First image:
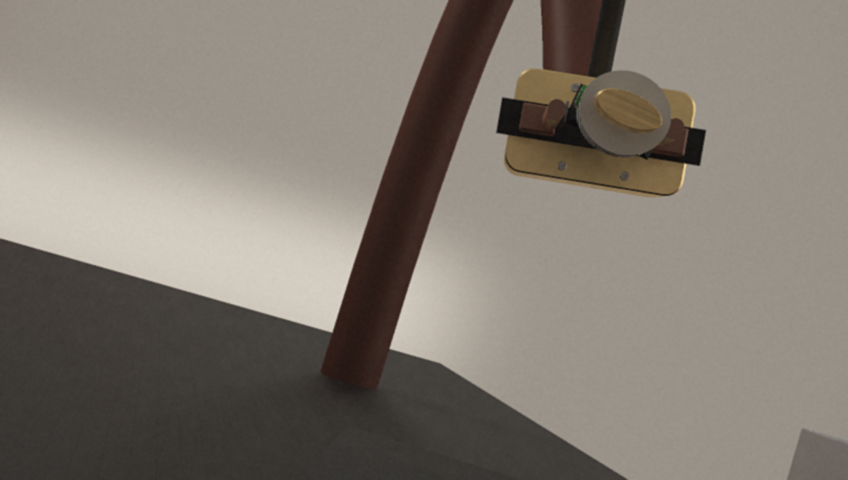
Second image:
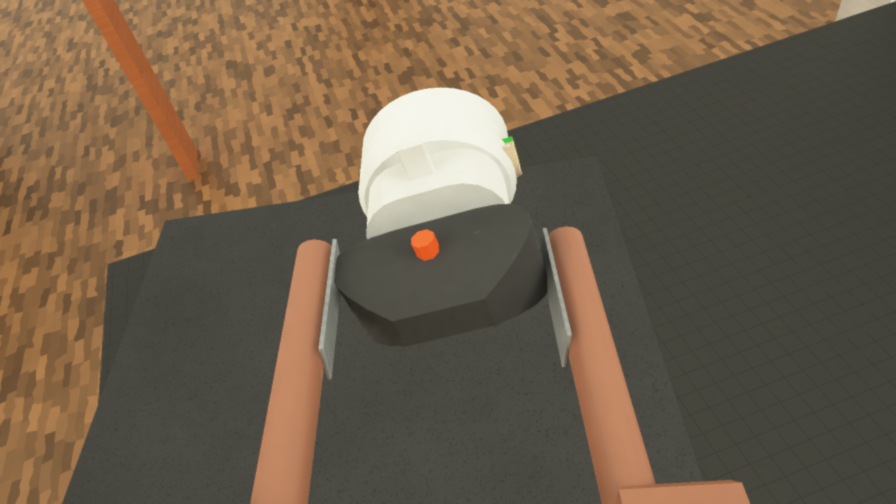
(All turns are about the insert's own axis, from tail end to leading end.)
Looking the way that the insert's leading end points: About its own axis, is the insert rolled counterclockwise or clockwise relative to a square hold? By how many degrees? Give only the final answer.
counterclockwise, 16 deg

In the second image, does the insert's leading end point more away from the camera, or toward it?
away
